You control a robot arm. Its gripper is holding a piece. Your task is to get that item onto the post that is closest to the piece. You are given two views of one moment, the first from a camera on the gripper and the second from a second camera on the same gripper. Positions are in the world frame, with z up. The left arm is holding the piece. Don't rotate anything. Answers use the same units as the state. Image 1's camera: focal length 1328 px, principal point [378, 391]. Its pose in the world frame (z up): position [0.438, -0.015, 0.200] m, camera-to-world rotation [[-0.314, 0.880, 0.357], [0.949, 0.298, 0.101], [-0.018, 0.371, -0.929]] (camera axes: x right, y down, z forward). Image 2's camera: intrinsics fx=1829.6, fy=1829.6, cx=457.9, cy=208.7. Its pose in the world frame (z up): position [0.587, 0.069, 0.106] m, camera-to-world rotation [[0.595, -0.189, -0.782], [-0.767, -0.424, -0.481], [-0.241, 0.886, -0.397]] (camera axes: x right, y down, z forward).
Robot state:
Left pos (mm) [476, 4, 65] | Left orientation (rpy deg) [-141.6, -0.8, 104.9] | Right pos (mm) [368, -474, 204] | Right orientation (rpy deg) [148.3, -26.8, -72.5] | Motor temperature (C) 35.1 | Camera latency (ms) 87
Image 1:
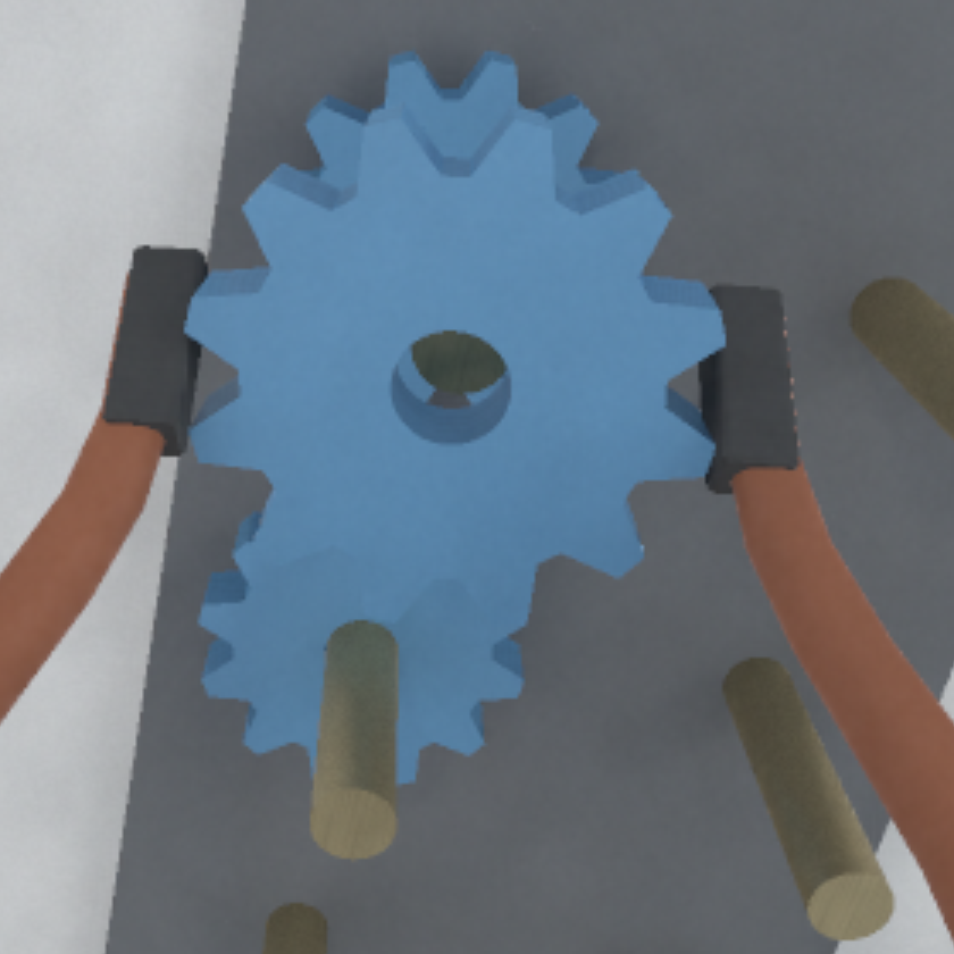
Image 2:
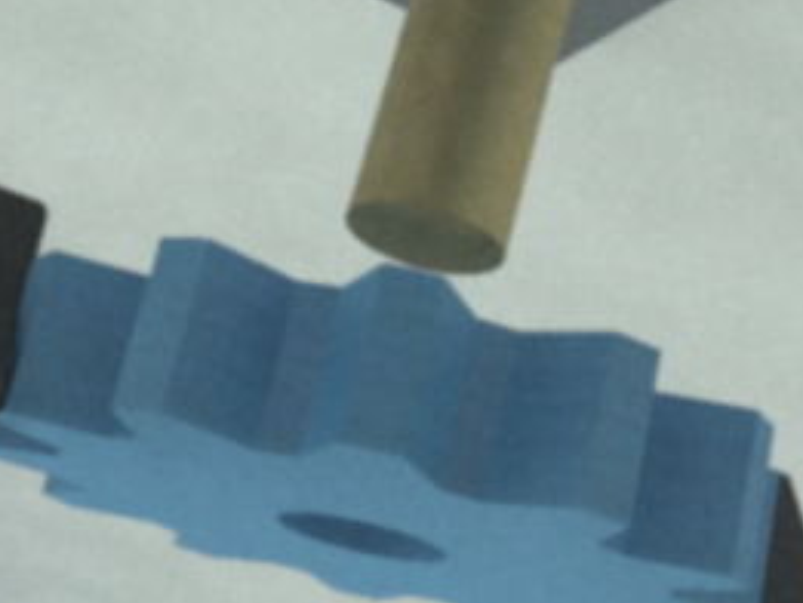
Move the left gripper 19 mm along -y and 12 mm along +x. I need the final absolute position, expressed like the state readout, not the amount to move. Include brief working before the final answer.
Now at [476, 4, 65]
Move by [12, -19, 0]
x: 476 + 12 = 488
y: 4 - 19 = -15
z: 65 + 0 = 65
Answer: [488, -15, 65]
